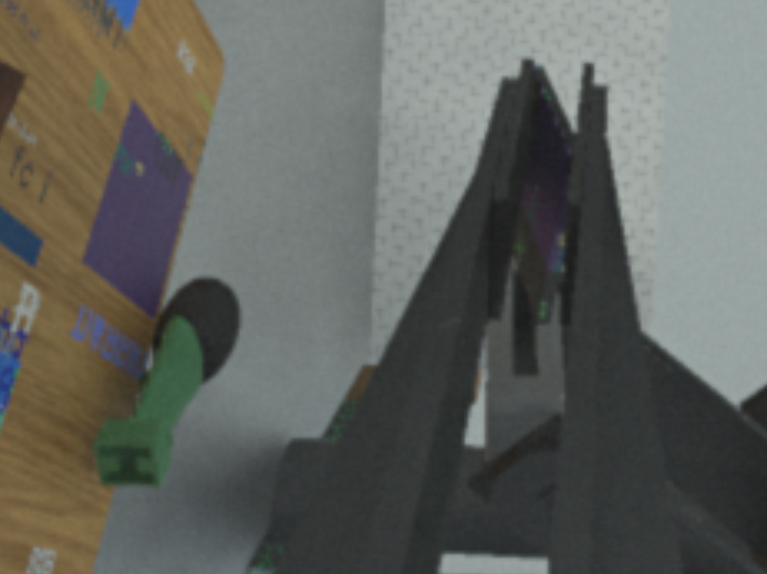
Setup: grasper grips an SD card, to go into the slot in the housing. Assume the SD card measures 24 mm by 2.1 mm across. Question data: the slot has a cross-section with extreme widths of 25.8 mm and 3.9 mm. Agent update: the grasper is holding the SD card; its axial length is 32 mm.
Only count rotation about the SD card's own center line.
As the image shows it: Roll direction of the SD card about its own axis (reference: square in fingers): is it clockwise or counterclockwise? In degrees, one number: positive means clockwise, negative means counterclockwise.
-19
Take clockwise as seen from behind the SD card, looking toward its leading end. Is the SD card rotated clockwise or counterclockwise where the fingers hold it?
Counterclockwise
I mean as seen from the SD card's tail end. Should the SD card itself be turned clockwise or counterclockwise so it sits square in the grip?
Clockwise
